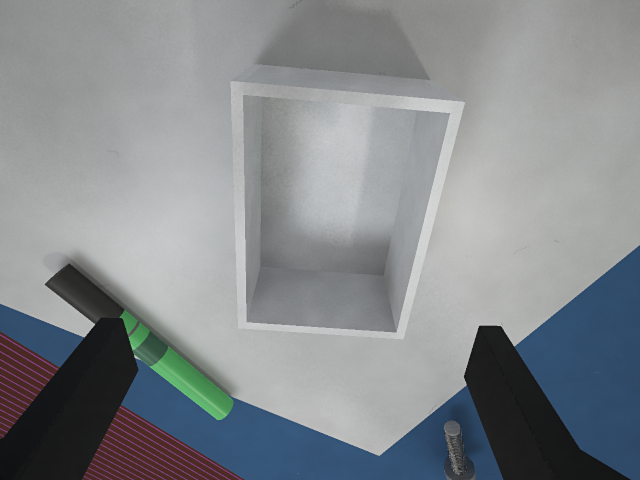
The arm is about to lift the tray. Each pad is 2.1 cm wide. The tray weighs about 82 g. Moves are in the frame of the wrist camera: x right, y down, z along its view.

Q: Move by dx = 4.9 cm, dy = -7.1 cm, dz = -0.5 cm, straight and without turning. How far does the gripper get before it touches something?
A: All the way

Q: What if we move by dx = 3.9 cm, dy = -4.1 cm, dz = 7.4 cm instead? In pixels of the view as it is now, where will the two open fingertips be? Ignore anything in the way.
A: (289, 216) and (493, 221)

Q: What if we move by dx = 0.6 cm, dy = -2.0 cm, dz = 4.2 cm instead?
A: (197, 265) and (443, 271)
